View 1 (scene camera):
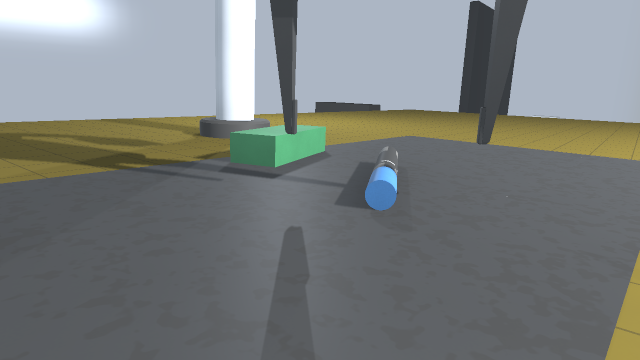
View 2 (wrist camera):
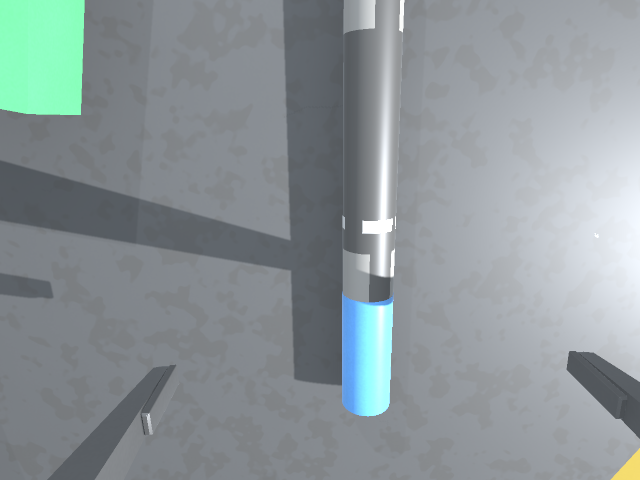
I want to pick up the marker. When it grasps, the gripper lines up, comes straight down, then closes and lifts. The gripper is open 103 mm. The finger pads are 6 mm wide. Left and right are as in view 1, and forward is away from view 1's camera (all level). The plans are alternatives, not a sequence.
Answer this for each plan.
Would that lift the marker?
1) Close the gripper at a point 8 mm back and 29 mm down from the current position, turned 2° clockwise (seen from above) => Yes
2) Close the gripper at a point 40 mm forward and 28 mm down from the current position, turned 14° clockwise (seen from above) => Yes
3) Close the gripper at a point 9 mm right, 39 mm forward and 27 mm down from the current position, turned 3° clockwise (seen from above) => Yes
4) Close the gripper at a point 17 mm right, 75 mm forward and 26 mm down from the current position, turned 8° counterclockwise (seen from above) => Yes
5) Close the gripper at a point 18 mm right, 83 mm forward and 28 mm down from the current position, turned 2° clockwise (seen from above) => Yes
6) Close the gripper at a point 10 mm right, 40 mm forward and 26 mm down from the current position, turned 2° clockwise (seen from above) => Yes
